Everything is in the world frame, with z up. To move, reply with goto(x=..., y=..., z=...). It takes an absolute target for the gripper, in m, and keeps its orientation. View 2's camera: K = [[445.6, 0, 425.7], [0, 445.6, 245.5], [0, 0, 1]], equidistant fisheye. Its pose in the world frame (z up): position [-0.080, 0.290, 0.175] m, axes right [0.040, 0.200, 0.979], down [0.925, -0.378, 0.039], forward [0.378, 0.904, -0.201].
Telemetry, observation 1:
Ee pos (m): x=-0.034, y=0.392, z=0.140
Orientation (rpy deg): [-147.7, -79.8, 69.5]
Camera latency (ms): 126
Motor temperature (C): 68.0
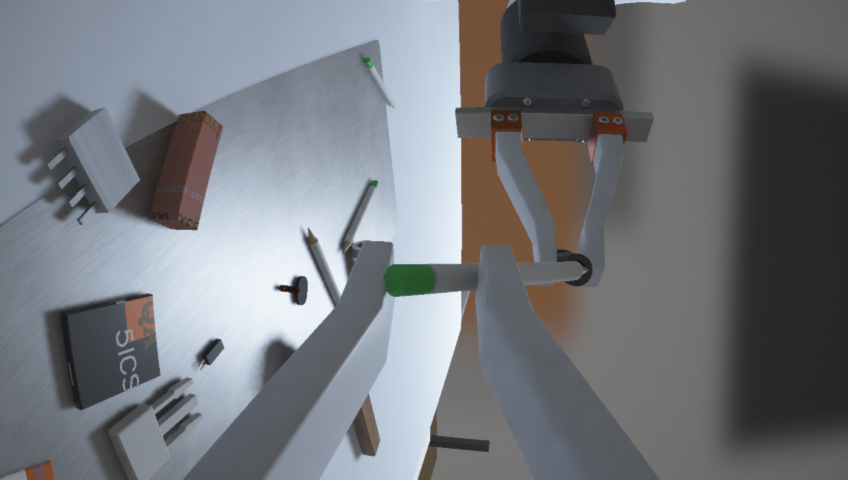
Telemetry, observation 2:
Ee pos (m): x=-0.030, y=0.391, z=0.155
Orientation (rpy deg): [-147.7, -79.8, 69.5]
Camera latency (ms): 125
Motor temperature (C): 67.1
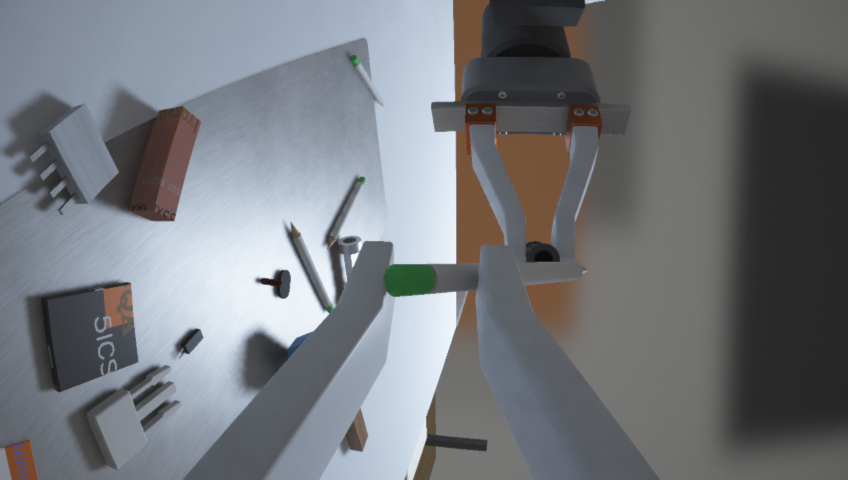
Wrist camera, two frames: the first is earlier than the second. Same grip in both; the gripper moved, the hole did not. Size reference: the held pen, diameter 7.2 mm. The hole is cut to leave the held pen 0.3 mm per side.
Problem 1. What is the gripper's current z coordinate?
0.155

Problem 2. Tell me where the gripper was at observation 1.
x=-0.034, y=0.392, z=0.140
